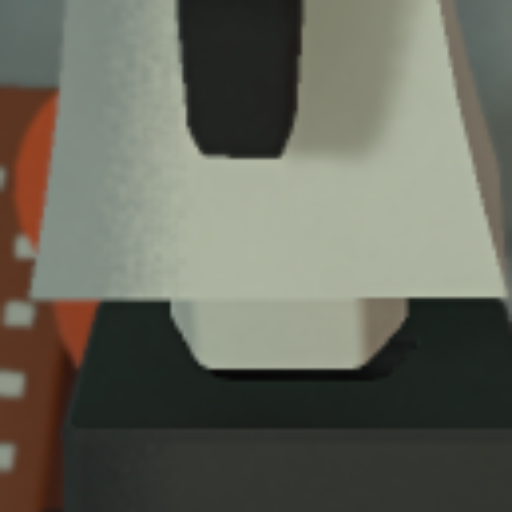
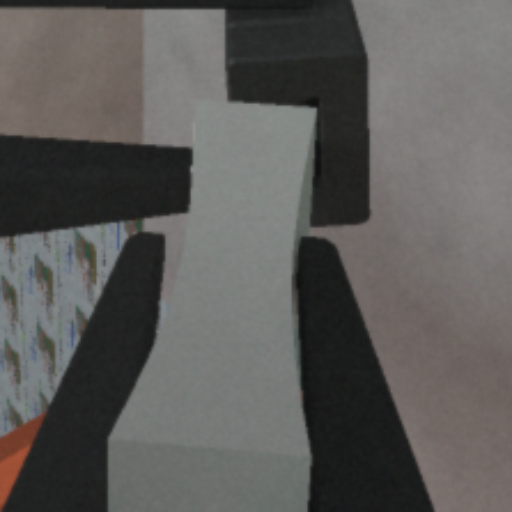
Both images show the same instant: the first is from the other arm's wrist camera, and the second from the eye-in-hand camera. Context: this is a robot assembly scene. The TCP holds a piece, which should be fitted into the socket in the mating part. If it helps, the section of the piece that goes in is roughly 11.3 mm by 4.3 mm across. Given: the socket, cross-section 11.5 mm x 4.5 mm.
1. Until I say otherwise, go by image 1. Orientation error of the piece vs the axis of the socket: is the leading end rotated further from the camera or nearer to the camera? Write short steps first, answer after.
If it were straight, the piece would be seen about 64° from end-on
It's seen about 58° from end-on
Its rear end leans 64 - 58 = 6° nearer to the camera, so its leading end points further from the camera
Answer: further
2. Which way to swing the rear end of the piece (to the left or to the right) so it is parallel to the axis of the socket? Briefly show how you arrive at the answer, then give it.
Leading end at [285, 343]
10 mm back along its center line: [273, 147]
If it were straight, that would be at [285, 138]
The difference has a component of 12.2 px to the left
At about 21.93 px/mm, that's 12.2 / 21.93 = 0.6 mm
Its rear end leans asin(0.6 / 10) = 3° that way, so its leading end points to the right
Answer: right
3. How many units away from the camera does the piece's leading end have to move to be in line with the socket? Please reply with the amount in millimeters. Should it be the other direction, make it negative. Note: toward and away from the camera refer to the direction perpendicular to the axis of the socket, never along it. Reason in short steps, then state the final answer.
Image 1: leading end at [285, 343], socket at [301, 355]
Image 2: leading end at [255, 161], socket at [300, 146]
Let g be the gap along the axis, d the offset away from image 1's camera, and s the offset to the right in image 1
s ≈ -0.8 mm
In image 1 it looks 0.5 mm out along the axis: 0.89 g + 0.45 d = 0.5
In image 2 it looks -4.9 mm across the axis (right is positive): 1.0 d - 0.07 s = -4.9
Solving: g = 3.1 mm, d = -5.0 mm
Answer: 5.0
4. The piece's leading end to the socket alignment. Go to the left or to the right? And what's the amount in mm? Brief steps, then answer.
Leading end at [285, 343], socket at [301, 355]
Gap along the axis ≈ 3.1 mm
Pushed straight in, it lands at [286, 404]
Its miss has a component of 15.6 px to the left
Scale that way ≈ 20.62 px/mm
Offset = 15.6 / 20.62 = 0.8 mm
Answer: 0.8 mm right
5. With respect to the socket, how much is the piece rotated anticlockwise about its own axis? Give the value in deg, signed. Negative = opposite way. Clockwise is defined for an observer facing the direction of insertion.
-5
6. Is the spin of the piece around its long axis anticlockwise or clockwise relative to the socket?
clockwise
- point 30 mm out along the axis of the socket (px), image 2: [330, 383]
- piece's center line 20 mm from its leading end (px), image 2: [238, 300]
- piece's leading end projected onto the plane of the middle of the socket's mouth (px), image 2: [254, 143]
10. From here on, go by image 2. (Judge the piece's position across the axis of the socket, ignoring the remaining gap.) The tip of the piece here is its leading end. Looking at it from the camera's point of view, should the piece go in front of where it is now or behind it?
behind
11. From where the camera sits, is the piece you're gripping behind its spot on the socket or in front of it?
In front
